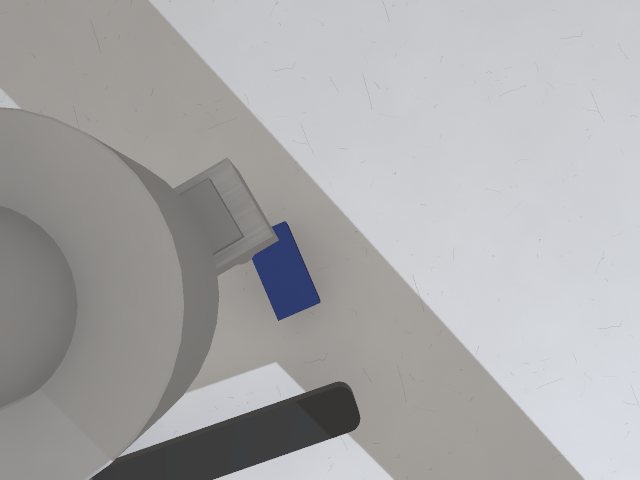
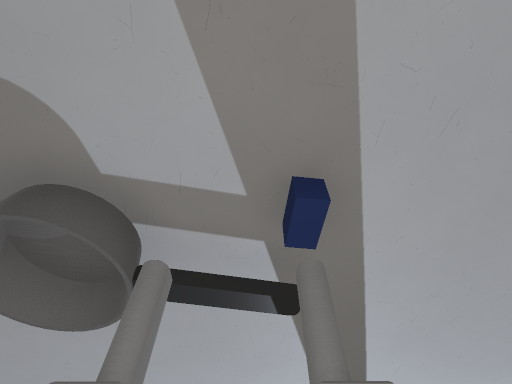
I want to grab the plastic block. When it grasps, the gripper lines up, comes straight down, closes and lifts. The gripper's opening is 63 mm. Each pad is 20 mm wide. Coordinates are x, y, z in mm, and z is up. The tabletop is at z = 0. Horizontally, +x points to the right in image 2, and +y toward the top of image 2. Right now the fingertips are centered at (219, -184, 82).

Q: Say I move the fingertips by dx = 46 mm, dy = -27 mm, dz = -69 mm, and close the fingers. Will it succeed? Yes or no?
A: Yes

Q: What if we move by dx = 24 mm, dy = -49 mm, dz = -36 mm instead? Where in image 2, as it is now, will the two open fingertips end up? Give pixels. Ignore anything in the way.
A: (229, 277) and (320, 277)

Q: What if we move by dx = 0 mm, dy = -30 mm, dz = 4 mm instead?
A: (179, 314) and (293, 313)

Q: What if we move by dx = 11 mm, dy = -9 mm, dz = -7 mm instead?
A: (196, 273) and (313, 272)

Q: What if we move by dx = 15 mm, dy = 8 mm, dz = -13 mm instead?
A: (203, 242) and (323, 241)

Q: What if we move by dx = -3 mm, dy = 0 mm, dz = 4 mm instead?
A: (163, 277) and (290, 277)

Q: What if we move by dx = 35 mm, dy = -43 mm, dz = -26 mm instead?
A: (244, 284) and (340, 283)

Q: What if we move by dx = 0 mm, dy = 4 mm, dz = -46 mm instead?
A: (187, 209) and (289, 209)

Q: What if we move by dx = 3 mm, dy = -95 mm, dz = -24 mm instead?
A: (203, 331) and (287, 330)
